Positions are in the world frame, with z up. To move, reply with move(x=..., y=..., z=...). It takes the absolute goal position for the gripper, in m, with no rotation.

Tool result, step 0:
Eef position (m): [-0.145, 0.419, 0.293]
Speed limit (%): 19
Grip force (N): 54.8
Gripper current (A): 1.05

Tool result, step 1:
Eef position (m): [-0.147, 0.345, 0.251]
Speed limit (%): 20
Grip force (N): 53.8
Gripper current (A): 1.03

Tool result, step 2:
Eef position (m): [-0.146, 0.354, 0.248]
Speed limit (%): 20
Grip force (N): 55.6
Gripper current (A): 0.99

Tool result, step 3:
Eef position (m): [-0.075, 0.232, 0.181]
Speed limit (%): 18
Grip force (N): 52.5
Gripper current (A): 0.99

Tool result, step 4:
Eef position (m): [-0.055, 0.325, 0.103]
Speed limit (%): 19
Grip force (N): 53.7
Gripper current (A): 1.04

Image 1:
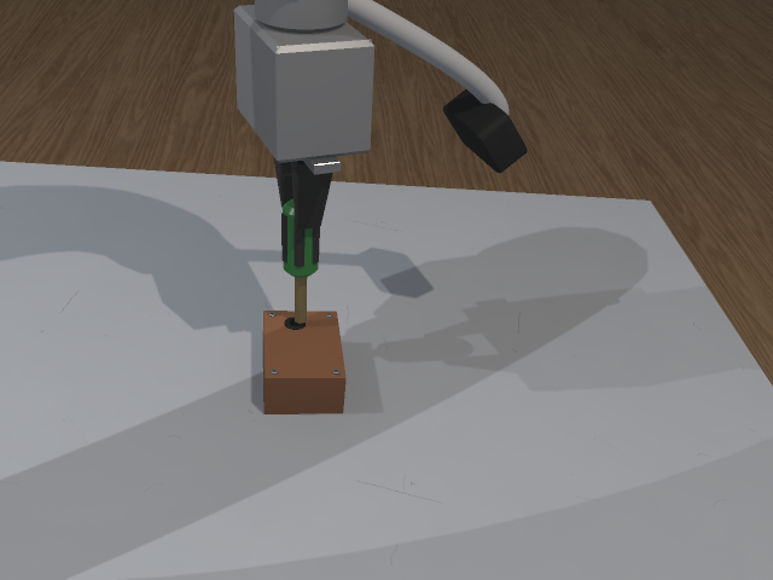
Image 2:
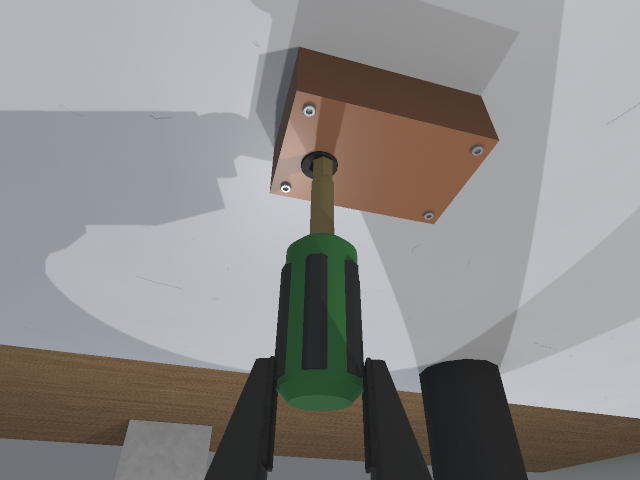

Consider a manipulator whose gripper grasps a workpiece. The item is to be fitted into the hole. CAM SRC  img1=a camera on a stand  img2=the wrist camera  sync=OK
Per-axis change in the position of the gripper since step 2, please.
[0.091, -0.029, -0.145]
